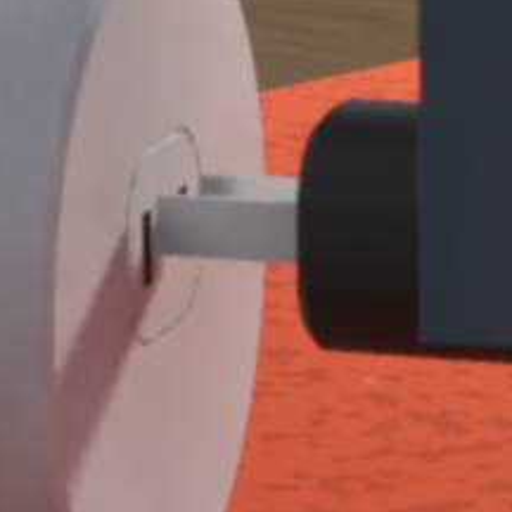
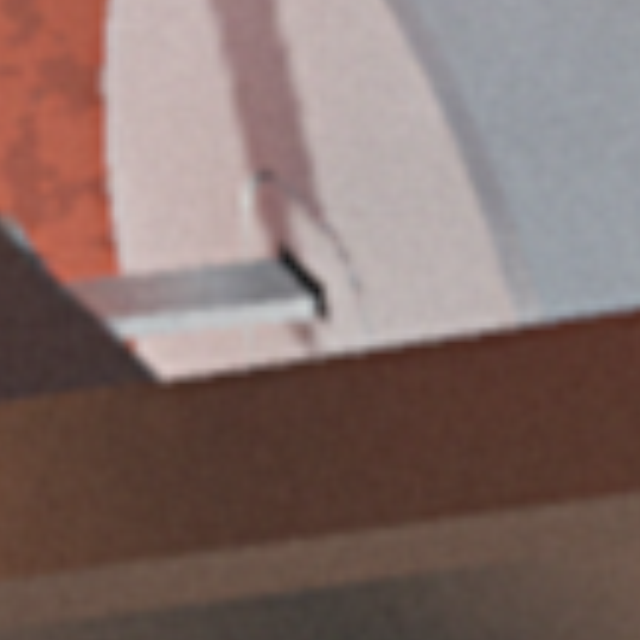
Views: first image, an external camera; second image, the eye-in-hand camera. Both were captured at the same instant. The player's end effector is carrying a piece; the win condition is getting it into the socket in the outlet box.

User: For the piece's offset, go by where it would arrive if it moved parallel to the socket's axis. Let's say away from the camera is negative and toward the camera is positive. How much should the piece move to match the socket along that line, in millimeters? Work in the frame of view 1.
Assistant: -2 mm

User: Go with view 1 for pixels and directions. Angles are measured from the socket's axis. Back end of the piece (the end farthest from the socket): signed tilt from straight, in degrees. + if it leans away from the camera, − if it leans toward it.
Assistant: -3°

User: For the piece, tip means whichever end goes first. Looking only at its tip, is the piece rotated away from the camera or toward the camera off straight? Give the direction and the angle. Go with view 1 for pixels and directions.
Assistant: Away from the camera, 3°

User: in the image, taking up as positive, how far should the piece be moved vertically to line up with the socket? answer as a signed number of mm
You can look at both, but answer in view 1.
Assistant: -3 mm

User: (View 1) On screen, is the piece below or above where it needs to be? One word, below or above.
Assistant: above

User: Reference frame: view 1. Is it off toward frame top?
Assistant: Yes
